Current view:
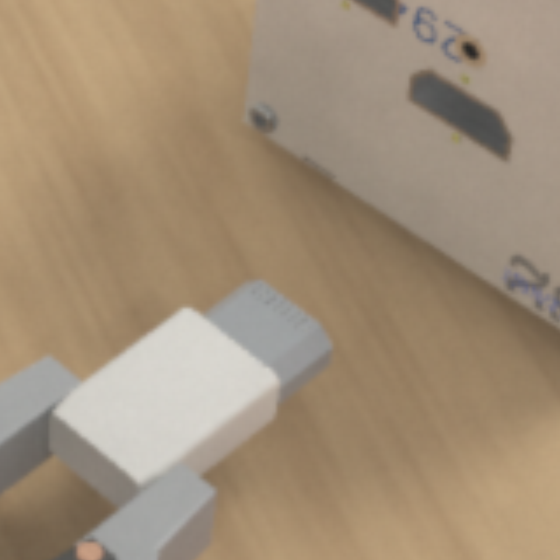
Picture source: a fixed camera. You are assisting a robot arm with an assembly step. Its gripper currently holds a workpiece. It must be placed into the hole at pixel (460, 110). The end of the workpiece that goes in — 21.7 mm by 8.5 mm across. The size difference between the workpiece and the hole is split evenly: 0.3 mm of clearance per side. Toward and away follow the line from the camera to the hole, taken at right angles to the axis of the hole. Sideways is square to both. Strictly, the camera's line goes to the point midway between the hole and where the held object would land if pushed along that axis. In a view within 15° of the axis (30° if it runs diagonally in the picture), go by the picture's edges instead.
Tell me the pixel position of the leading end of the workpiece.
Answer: x=289, y=316
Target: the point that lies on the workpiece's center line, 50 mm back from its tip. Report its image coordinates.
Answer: x=99, y=461
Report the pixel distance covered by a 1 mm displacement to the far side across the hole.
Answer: 3.2
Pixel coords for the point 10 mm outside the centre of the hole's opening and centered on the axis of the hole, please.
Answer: x=428, y=137
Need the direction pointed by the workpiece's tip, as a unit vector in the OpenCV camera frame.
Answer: [0.71, -0.45, 0.55]
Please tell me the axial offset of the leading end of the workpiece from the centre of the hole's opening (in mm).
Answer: 50 mm
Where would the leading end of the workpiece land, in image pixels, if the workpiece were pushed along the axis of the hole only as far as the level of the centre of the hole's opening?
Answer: x=452, y=177
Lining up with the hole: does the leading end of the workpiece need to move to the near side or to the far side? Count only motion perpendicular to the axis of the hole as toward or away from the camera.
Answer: near side
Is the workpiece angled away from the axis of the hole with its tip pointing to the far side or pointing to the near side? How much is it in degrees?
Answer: near side, 1 deg
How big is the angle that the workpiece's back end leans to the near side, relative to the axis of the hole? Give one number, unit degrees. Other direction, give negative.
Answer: -1
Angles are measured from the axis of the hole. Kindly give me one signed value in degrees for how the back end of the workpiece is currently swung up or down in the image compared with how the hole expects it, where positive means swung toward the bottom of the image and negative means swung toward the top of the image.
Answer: -3°
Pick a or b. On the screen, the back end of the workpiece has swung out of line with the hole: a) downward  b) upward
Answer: b
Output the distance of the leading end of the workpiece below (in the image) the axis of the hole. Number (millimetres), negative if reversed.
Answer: +9
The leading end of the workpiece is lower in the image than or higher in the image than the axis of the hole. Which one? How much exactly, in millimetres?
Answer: lower, 9 mm
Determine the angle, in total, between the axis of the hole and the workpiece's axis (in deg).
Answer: 3 deg
